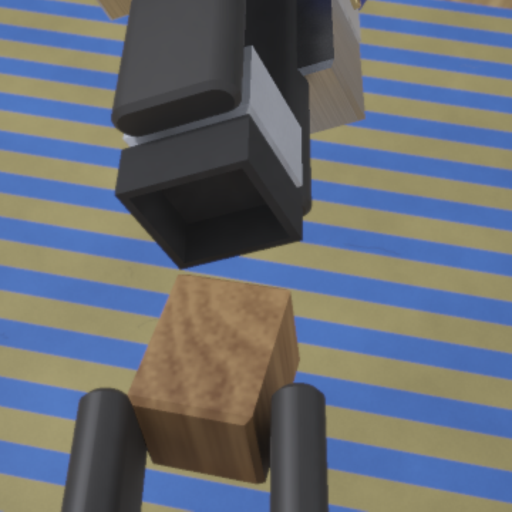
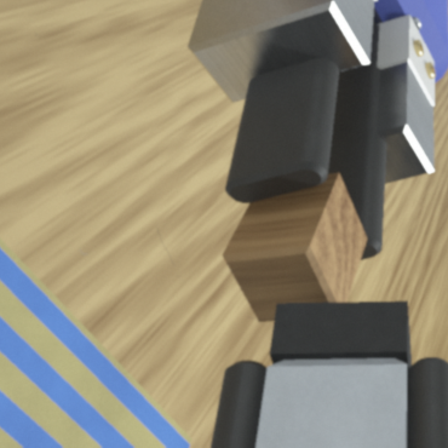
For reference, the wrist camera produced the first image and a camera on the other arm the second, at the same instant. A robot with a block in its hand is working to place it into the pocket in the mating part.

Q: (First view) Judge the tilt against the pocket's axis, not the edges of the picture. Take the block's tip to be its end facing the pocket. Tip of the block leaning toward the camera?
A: No

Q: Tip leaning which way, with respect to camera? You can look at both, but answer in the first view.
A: Away from the camera.

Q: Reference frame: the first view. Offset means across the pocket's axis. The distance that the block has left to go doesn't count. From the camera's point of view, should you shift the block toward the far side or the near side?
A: The near side

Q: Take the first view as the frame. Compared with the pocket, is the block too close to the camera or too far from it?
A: Too far

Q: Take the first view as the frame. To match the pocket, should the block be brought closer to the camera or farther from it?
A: Closer

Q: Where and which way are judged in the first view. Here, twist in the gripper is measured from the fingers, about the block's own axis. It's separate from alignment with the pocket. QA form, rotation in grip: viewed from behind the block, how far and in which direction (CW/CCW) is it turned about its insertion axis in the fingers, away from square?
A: 3° CCW

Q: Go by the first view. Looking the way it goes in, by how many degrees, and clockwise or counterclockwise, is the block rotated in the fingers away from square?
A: It's rotated 3° counterclockwise away from square.

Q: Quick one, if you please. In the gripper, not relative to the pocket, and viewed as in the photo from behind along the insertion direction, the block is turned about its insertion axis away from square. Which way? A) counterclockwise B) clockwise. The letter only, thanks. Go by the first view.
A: A

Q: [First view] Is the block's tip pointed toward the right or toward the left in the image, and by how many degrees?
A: Toward the right, 15°

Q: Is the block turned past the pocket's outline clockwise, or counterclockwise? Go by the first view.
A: clockwise

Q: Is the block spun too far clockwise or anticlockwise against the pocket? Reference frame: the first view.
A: clockwise

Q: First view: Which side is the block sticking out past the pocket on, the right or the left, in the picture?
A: right

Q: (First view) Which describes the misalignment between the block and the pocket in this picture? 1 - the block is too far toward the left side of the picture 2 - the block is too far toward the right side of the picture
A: 2

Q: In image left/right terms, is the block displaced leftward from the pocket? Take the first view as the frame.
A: No
